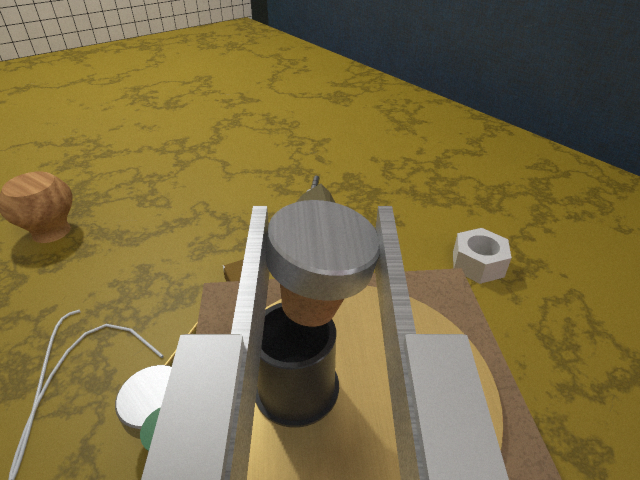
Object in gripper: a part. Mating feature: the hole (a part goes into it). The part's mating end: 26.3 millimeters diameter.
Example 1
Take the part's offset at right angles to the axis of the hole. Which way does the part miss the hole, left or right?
right
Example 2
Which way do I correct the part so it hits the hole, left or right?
left
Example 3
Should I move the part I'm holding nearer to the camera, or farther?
I should move it nearer.
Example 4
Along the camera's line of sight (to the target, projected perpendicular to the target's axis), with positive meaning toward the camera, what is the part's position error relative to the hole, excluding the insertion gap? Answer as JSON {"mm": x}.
{"mm": -5}
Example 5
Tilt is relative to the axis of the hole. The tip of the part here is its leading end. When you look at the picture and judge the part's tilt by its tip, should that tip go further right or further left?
The tip should go further right.
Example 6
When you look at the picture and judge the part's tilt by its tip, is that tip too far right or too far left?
The tip is too far left.
